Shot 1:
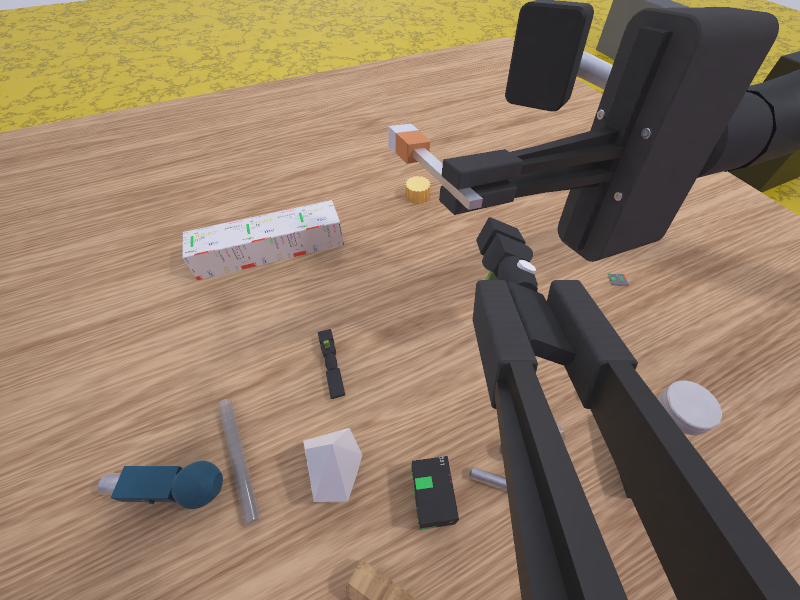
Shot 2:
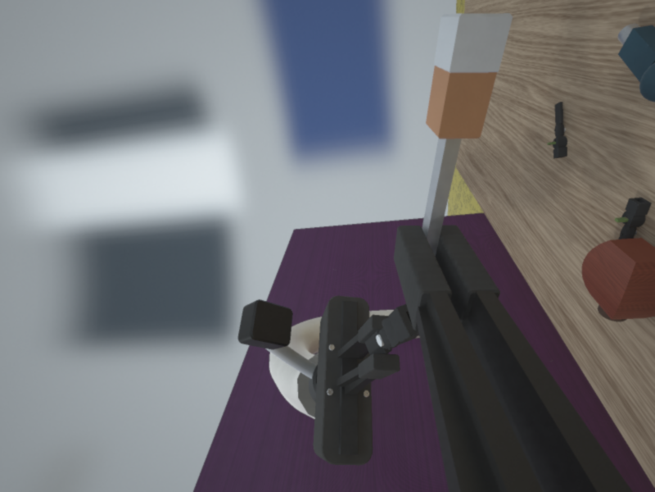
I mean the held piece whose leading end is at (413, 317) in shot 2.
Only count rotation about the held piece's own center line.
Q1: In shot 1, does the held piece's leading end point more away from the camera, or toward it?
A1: away

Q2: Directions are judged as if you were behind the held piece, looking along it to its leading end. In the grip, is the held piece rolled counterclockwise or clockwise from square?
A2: clockwise

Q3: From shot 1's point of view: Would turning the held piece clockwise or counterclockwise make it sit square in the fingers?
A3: counterclockwise

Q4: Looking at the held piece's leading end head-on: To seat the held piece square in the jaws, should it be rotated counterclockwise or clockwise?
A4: clockwise
